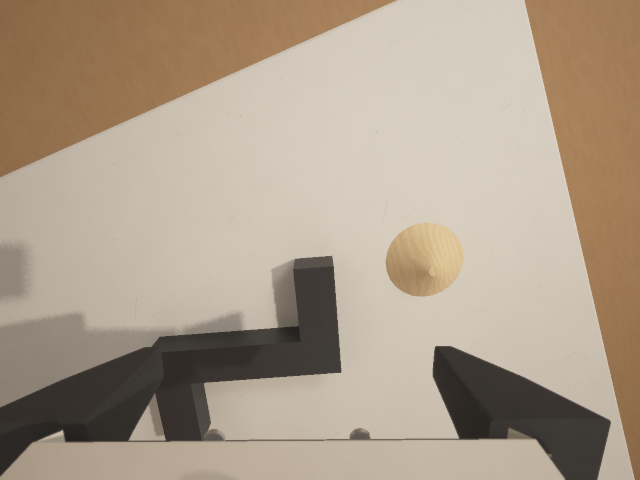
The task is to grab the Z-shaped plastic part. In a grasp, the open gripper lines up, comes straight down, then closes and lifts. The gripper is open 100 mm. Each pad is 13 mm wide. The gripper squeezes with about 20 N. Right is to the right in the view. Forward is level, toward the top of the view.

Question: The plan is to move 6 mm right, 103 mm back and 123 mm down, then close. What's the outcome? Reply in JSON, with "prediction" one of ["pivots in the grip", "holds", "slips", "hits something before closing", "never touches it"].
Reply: {"prediction": "never touches it"}

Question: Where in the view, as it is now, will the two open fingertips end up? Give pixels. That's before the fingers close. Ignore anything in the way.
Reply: [249, 387] and [381, 387]

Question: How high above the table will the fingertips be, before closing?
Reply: 9 mm

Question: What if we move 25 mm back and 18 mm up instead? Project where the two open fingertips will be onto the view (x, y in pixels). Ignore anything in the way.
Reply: [148, 458] and [443, 456]

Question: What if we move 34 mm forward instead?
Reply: [151, 275] and [440, 275]

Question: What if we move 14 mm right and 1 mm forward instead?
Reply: [199, 359] and [470, 357]

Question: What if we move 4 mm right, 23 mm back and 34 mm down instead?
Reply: [205, 362] and [416, 361]
